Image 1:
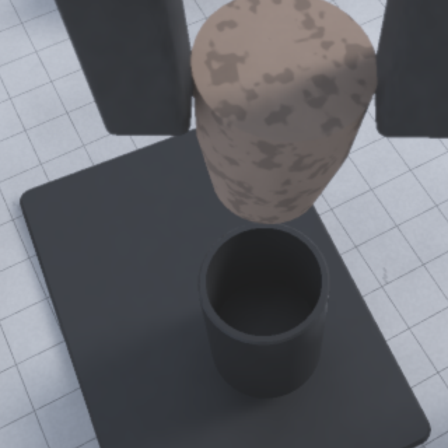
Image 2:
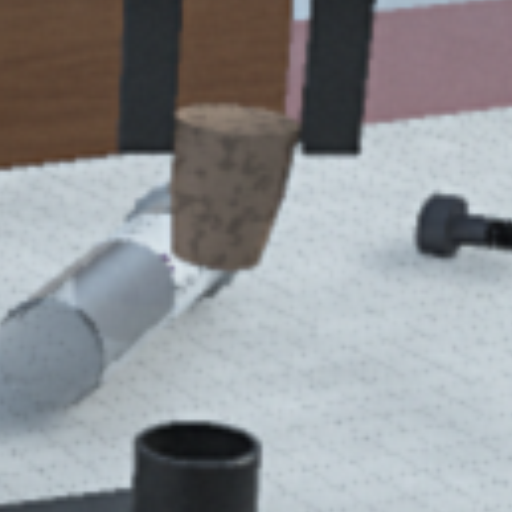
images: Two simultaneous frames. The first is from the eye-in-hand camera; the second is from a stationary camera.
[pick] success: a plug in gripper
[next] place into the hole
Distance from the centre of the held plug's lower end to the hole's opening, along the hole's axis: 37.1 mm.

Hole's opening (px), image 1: (263, 280)
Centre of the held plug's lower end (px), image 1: (267, 173)
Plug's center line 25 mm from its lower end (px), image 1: (284, 68)
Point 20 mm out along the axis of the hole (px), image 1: (262, 231)
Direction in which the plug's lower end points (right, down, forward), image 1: [-0.09, 0.50, 0.86]
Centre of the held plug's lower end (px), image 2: (215, 257)
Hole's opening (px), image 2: (197, 442)
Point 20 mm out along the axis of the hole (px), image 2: (204, 344)
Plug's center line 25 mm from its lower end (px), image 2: (237, 127)
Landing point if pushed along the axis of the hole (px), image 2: (203, 440)
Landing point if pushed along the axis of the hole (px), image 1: (269, 275)
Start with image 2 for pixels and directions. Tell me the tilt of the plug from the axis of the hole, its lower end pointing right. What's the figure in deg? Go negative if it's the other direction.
-5
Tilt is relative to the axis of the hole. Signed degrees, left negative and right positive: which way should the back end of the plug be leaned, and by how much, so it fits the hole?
-5°
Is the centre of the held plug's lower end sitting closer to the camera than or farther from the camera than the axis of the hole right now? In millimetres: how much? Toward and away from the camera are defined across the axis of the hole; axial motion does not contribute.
Farther, 0.9 mm
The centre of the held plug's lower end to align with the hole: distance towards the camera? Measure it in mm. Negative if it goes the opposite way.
0.9
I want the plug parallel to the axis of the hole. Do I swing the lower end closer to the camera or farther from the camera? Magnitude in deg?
0°
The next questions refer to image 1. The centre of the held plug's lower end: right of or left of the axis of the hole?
Right
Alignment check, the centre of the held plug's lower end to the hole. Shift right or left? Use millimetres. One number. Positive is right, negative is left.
-1.1
